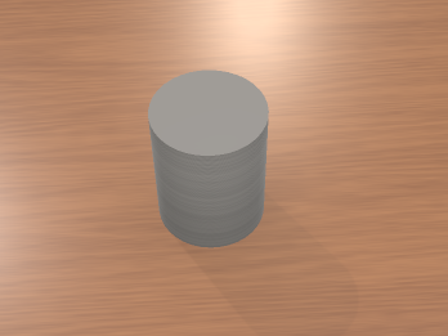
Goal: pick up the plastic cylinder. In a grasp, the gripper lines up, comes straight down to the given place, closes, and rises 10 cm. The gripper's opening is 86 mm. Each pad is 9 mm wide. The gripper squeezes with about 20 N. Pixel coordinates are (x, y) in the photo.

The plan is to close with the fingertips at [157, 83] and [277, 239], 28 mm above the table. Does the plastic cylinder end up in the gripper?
Yes
